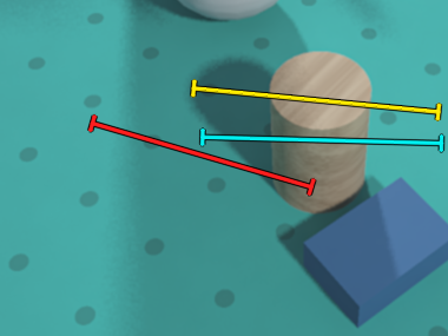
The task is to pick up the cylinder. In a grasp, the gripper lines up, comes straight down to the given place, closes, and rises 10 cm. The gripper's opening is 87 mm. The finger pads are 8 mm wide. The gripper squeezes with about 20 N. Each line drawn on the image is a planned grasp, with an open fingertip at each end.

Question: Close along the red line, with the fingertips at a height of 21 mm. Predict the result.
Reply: A finger hits the cylinder on the way in.
